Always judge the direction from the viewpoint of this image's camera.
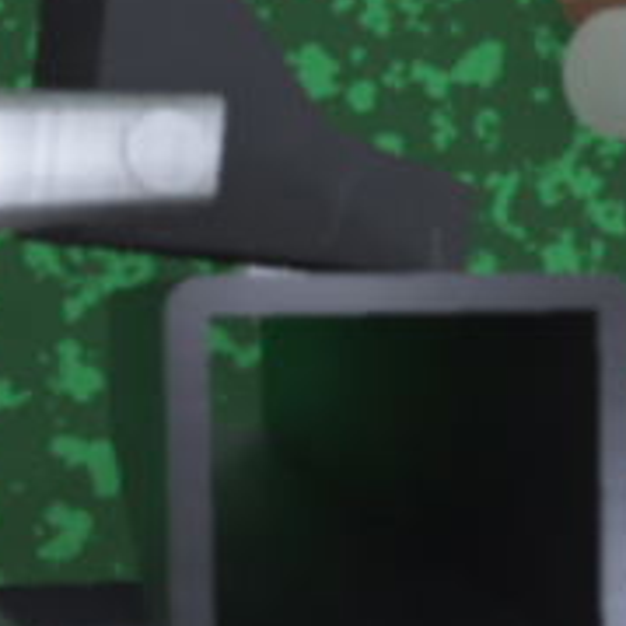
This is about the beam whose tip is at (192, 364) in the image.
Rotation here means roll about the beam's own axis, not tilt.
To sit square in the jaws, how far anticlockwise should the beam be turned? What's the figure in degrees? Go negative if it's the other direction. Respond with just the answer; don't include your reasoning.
-6
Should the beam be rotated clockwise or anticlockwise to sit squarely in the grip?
Clockwise
